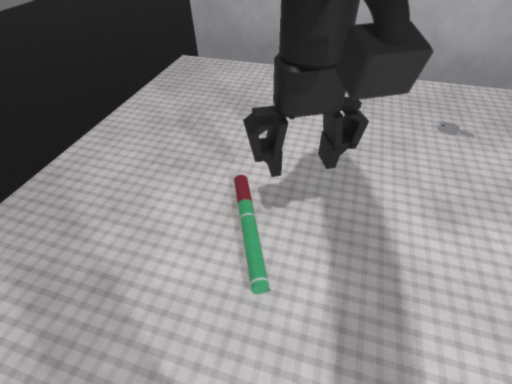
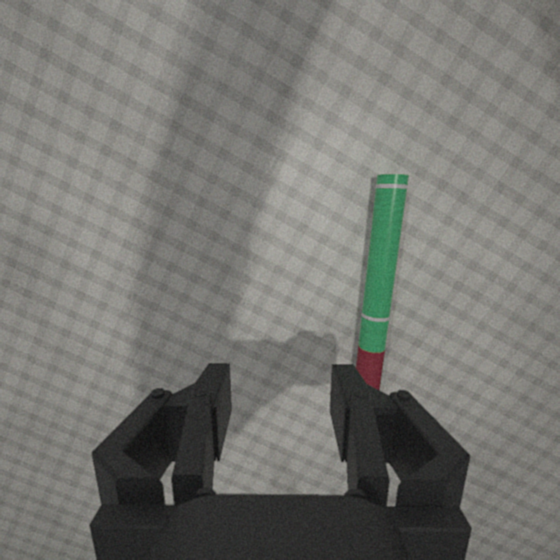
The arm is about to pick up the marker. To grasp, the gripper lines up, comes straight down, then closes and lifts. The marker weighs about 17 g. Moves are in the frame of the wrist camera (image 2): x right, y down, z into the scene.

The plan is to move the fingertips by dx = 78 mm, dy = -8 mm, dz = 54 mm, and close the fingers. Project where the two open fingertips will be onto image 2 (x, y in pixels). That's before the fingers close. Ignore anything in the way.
(370, 342) and (441, 343)

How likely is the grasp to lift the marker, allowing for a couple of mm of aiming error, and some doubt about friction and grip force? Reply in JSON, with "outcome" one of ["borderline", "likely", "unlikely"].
{"outcome": "unlikely"}

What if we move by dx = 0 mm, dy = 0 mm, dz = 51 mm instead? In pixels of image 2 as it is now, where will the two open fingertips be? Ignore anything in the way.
(244, 357) and (316, 357)
